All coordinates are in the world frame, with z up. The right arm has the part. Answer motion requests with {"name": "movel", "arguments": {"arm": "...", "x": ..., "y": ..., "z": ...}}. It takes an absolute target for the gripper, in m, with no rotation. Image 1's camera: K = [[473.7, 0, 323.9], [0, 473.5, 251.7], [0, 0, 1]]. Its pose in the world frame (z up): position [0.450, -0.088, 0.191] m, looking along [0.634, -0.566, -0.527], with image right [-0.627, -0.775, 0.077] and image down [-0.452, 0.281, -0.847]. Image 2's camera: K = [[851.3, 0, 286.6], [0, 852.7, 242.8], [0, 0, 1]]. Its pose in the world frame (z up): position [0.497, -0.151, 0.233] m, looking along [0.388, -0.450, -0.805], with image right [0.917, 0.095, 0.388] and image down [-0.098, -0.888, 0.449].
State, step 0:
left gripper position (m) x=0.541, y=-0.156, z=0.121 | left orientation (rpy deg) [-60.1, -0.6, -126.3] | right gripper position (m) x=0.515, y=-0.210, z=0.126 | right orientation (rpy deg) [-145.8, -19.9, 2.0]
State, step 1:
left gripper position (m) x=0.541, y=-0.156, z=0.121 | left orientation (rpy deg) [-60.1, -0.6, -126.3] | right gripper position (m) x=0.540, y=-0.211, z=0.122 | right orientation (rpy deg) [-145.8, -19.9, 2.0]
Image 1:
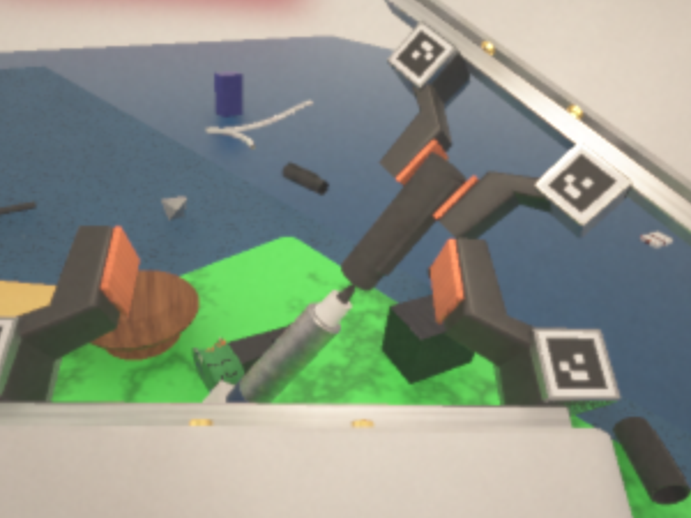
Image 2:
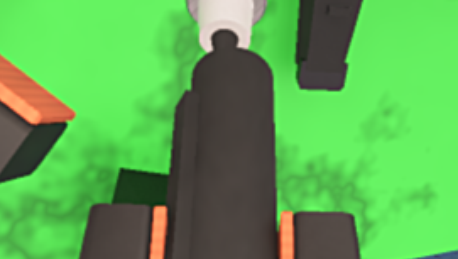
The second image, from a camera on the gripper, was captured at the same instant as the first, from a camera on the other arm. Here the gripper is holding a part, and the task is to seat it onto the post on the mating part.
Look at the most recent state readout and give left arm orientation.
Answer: [-60.1, -0.6, -126.3]
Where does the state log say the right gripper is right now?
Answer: x=0.540, y=-0.211, z=0.122
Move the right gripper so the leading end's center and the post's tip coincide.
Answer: {"name": "movel", "arguments": {"arm": "right", "x": 0.540, "y": -0.209, "z": 0.118}}
